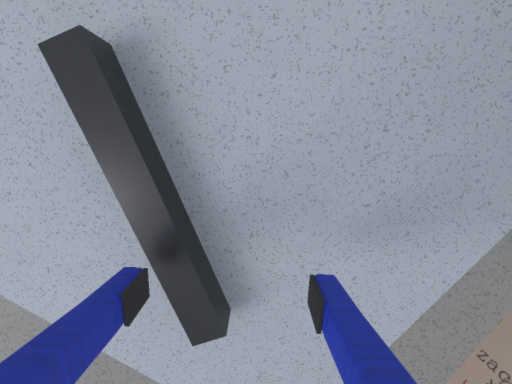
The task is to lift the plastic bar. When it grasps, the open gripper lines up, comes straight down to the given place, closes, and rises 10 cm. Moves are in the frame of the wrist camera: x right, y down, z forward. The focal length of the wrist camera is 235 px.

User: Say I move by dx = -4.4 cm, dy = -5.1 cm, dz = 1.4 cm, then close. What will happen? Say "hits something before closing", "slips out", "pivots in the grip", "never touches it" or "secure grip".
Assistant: secure grip

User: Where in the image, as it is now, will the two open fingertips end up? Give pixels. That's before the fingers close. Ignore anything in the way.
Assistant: (69, 161) and (207, 166)

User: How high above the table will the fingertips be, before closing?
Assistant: 0.7 cm
